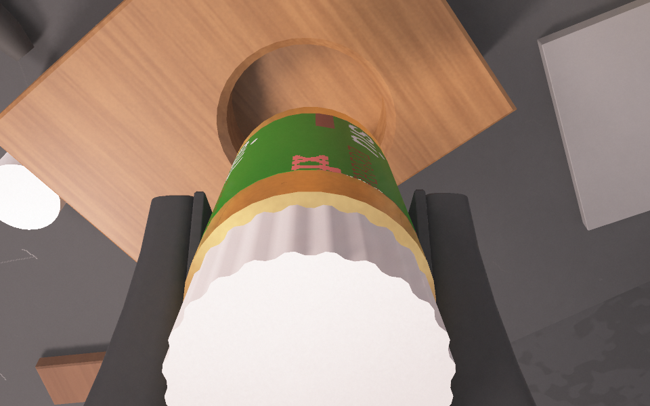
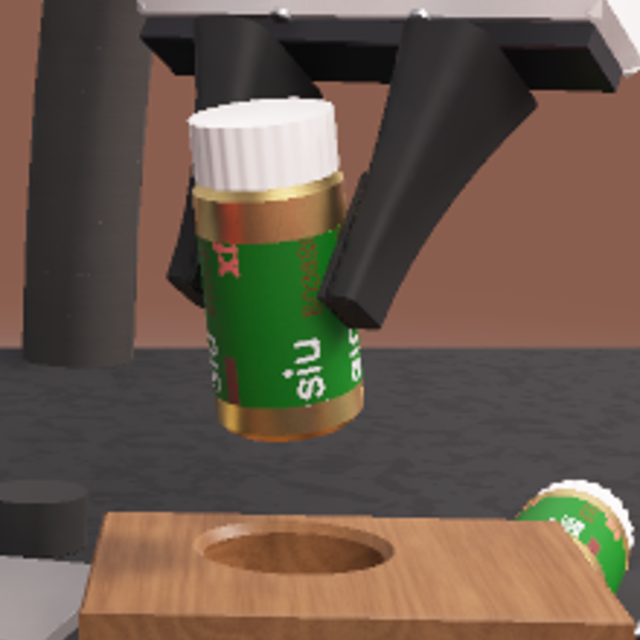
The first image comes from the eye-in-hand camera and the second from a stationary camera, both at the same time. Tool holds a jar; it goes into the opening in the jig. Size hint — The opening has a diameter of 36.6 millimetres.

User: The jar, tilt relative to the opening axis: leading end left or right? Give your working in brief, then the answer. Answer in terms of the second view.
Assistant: Leading end at (291, 418)
50 mm back along its center line: (267, 175)
If it were straight, that would be at (299, 169)
The difference has a component of 31.2 px left
At about 5.1 px/mm, that's 31.2 / 5.1 = 6.1 mm
Its back end leans asin(6.1 / 50) = 7° that way, so its leading end points right
So: Right

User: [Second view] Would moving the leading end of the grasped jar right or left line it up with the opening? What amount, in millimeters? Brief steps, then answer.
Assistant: Leading end at (291, 418), opening at (294, 546)
Gap along the axis ≈ 26.1 mm
Pushed straight in, it lands at (287, 545)
Its miss has a component of 6.5 px left
Scale that way ≈ 4.97 px/mm
Offset = 6.5 / 4.97 = 1.3 mm
So: 1.3 mm right

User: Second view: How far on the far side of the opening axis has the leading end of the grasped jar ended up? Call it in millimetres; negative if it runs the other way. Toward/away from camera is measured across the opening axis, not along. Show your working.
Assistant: The second view: leading end at (291, 418), opening at (294, 546)
The first view: leading end at (311, 181), opening at (306, 126)
Let g be the gap along the axis, d the offset away from the second view's camera, and s the offset to the right in the second view
s ≈ -1.3 mm
In the second view it looks 25.2 mm out along the axis: 0.97 g + 0.26 d = 25.2
In the first view it looks 1.2 mm across the axis (right is positive): 0.61 d - 0.79 s = 1.2
Solving: g = 25.9 mm, d = 0.3 mm
So: 0.3

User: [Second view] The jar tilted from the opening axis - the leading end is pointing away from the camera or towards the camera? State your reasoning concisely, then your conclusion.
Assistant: If it were straight, the jar would be seen about 79° from end-on
It's seen about 70° from end-on
Its back end leans 79 - 70 = 9° towards the camera, so its leading end points away from the camera
So: Away
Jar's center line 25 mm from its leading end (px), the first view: (310, 232)
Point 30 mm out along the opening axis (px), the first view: (304, 194)
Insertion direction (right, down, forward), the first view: [-0.01, -0.53, 0.85]
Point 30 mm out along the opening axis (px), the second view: (298, 399)
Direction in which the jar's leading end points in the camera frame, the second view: [0.10, 0.97, 0.23]
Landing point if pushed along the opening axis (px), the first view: (312, 124)

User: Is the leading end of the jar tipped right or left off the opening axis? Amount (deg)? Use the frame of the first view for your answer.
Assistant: 0°
